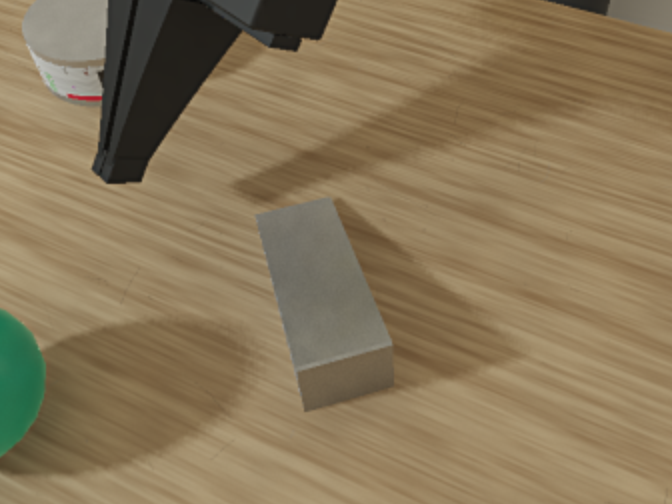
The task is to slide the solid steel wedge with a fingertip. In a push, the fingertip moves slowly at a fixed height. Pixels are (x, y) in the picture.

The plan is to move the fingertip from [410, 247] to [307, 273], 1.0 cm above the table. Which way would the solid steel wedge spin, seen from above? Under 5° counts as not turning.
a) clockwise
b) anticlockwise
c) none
b

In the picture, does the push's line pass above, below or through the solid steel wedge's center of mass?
Above it

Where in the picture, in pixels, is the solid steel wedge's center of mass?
[325, 308]

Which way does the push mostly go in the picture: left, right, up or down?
left
